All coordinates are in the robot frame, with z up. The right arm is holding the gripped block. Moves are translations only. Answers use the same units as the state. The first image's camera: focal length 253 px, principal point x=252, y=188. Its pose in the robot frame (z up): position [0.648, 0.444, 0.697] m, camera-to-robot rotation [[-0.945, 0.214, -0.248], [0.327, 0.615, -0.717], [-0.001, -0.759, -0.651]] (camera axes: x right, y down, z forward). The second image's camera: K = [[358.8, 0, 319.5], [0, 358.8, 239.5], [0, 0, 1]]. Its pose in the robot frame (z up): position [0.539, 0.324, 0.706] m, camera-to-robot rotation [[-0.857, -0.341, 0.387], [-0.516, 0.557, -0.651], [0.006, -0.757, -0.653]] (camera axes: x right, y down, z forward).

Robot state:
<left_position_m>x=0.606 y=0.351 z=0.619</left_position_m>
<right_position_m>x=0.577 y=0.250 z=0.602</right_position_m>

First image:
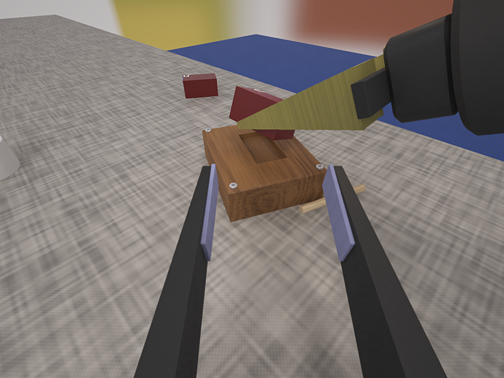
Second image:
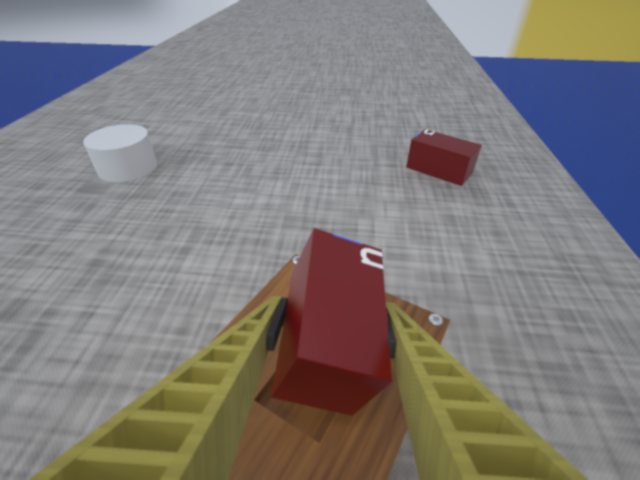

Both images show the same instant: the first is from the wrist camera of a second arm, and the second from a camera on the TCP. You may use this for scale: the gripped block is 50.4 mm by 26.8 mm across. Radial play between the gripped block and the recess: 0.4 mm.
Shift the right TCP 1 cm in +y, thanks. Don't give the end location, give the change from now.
x=0.000 y=0.010 z=0.000
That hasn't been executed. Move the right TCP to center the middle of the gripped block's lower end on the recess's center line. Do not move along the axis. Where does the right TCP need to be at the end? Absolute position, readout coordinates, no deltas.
x=0.575 y=0.249 z=0.602
